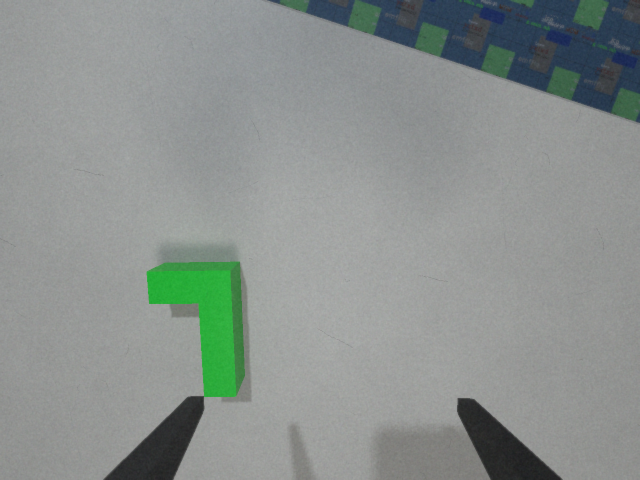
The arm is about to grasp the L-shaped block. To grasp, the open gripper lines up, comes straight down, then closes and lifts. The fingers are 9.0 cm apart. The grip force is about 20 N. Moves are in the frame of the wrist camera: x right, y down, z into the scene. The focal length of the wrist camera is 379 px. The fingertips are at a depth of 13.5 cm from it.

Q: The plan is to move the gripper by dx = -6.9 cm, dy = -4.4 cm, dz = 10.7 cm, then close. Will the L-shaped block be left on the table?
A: Yes.

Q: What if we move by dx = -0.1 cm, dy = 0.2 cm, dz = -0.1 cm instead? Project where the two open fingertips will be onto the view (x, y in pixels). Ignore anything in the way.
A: [201, 408] and [456, 410]

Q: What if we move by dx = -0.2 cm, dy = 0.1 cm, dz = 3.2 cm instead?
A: [221, 373] and [425, 375]

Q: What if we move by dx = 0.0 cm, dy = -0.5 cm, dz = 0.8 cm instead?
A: [210, 380] and [449, 382]

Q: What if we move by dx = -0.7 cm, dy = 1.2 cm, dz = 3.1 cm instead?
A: [208, 399] and [414, 400]
